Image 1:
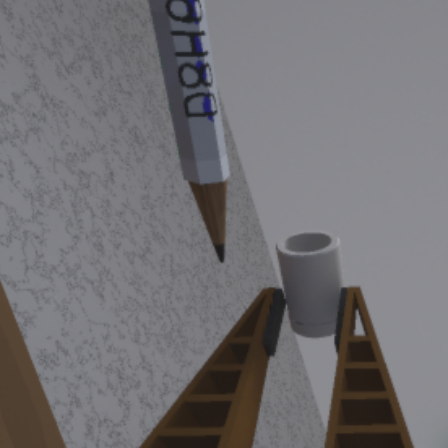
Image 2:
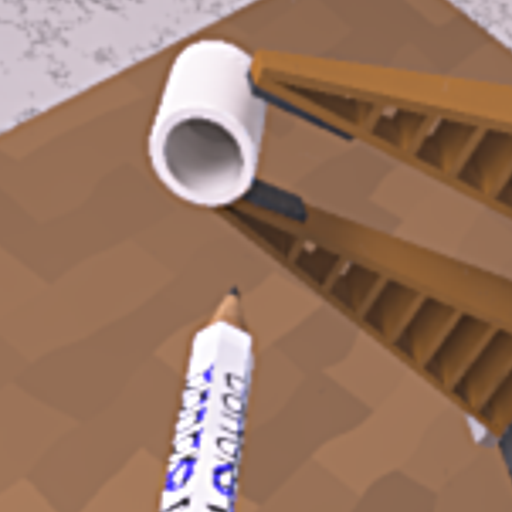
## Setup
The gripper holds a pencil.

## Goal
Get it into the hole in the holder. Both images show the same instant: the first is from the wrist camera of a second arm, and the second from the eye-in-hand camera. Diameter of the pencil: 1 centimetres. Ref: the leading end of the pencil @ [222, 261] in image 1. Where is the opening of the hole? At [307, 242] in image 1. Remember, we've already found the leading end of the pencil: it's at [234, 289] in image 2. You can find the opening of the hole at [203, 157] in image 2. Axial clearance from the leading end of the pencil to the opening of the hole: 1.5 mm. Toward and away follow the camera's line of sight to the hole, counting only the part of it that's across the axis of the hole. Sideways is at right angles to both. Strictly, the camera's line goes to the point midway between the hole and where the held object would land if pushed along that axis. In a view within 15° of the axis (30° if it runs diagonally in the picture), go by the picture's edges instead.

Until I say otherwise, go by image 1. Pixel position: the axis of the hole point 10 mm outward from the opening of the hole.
[302, 206]
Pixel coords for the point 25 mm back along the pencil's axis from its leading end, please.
[204, 159]
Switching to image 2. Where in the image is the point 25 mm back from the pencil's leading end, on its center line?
[223, 361]
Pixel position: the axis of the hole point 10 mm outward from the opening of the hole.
[196, 185]
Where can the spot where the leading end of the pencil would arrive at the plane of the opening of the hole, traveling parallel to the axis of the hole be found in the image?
[235, 284]
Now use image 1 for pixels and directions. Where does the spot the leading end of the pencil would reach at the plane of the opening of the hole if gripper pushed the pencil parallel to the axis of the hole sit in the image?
[223, 267]
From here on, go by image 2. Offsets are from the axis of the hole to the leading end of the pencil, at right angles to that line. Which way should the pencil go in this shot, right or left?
It should go left.
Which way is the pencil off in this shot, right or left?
It's off to the right.
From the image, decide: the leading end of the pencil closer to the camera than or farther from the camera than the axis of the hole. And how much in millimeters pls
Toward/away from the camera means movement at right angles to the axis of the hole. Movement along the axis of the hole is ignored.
21 mm farther
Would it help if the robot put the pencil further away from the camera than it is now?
No
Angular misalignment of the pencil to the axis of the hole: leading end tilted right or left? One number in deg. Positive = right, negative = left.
-0.1
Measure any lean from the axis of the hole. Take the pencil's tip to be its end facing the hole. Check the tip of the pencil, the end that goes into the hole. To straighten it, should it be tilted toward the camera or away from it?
Toward the camera
